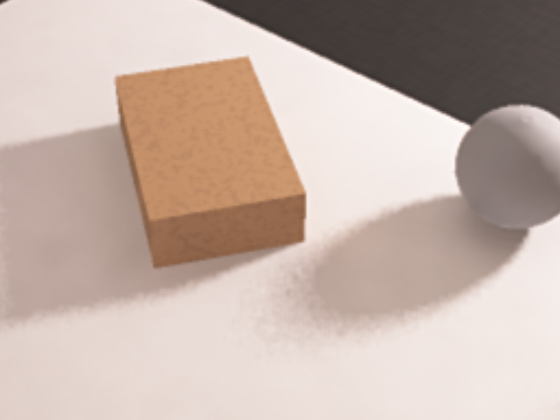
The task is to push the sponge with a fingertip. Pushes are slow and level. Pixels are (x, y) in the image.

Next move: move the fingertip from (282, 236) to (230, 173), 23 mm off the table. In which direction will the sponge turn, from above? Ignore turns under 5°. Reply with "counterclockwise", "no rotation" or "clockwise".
no rotation

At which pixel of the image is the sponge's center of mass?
(204, 154)

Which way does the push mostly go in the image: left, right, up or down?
up
